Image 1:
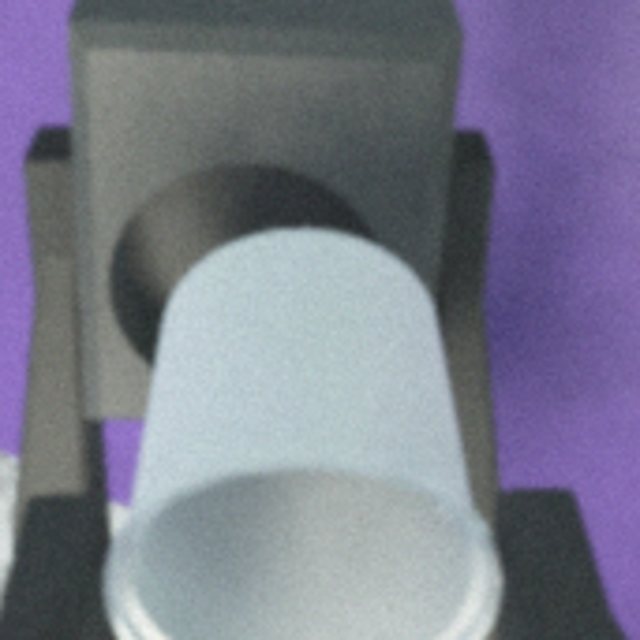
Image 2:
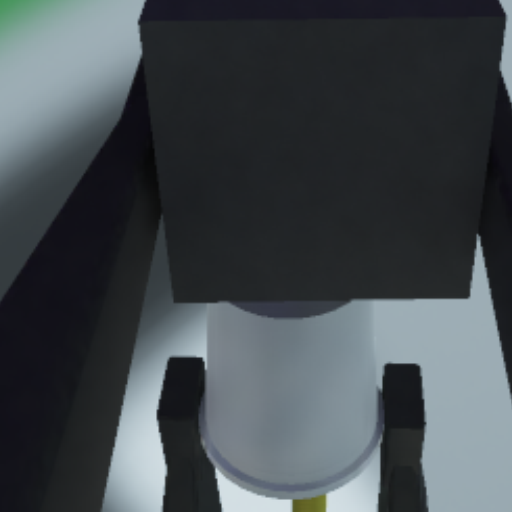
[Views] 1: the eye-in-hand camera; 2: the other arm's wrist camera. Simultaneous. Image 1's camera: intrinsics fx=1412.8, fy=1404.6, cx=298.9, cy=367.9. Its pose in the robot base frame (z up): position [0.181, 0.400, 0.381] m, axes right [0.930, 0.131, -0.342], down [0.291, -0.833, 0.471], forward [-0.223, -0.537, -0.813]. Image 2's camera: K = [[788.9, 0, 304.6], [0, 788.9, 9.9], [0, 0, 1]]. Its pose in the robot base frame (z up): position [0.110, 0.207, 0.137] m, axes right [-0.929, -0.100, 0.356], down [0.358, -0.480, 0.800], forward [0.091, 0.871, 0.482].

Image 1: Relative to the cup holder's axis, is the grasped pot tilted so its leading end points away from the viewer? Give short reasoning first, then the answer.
If it were straight, the grasped pot would be seen about 32° from end-on
It's seen about 41° from end-on
Its rear end leans 41 - 32 = 9° away from the viewer, so its leading end points toward the viewer
=> No
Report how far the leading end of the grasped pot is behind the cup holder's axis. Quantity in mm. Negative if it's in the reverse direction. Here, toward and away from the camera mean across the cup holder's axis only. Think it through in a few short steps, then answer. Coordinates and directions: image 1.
Image 1: leading end at (300, 339), cup holder at (247, 289)
Image 2: leading end at (290, 260), cup holder at (324, 210)
Let g be the gap along the axis, d the offset away from image 1's camera, and s the offset to the right in image 1
s ≈ 6.5 mm
In image 1 it looks 5.5 mm out along the axis: 0.5 g + 0.87 d - 0.03 s = 5.5
In image 2 it looks 9.3 mm out along the axis: 0.73 g + 0.68 d + 0.02 s = 9.3
Solving: g = 13.9 mm, d = -1.4 mm
=> -1.4
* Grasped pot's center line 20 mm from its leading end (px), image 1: (301, 462)
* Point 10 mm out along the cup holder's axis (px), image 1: (245, 331)
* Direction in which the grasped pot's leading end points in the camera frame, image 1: [-0.01, -0.67, 0.74]
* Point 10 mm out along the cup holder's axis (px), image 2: (324, 250)
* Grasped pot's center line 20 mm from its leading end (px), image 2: (291, 344)
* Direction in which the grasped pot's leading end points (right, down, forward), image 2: [0.00, -0.94, -0.34]
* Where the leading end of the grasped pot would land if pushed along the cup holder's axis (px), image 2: (289, 204)
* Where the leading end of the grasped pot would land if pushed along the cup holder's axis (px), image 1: (299, 281)
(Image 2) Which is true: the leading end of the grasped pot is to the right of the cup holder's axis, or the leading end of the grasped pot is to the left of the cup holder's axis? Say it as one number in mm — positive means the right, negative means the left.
-6.5
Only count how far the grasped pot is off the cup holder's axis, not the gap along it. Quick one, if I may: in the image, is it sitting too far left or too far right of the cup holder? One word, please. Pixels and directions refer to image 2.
left
